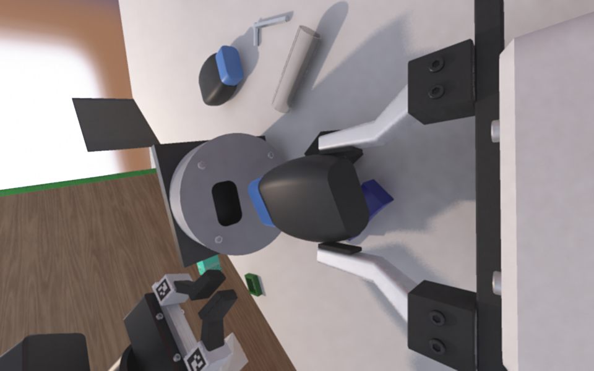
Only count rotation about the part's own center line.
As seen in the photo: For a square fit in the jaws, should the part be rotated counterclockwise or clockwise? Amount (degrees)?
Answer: 26° clockwise

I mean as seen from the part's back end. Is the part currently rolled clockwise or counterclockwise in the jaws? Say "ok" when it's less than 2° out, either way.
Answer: counterclockwise

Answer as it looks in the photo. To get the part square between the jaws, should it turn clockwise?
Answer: yes

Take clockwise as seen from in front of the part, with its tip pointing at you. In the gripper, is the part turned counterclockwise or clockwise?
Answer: clockwise
